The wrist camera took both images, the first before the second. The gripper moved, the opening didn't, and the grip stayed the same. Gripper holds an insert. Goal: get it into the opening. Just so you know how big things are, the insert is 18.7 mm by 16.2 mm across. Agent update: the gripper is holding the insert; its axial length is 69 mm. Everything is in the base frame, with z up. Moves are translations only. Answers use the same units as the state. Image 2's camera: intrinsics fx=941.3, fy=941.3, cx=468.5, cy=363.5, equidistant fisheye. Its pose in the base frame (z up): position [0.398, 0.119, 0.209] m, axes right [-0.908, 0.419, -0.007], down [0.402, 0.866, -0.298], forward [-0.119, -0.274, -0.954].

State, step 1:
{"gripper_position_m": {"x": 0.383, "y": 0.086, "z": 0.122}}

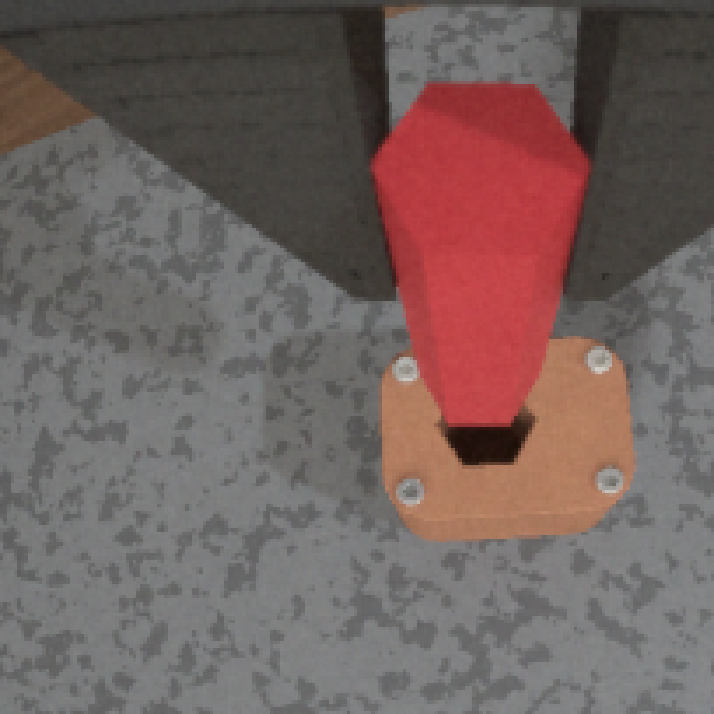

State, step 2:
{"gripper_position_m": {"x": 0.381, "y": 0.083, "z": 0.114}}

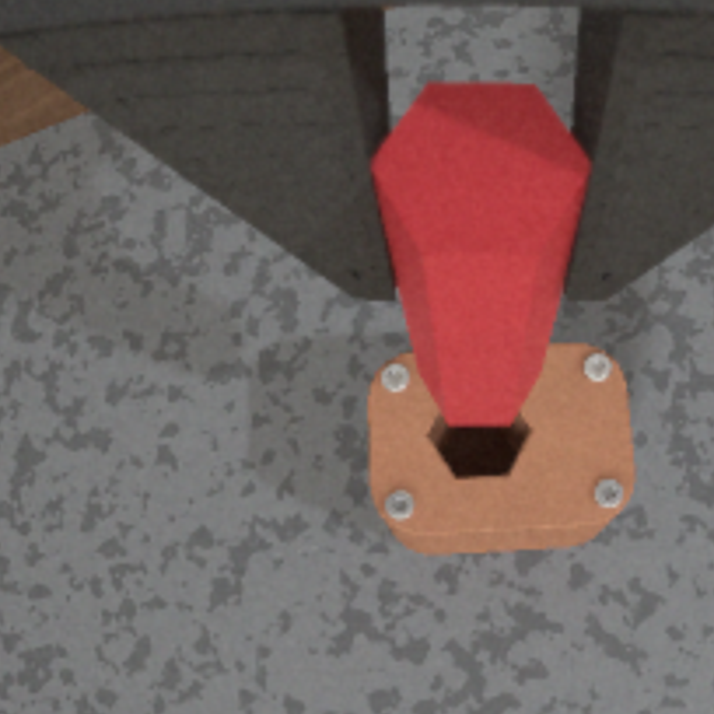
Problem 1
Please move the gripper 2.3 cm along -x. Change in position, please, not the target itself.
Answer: {"x": -0.023, "y": 0.000, "z": 0.000}

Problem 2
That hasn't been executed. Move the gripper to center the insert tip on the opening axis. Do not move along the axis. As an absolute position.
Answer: {"x": 0.381, "y": 0.084, "z": 0.114}
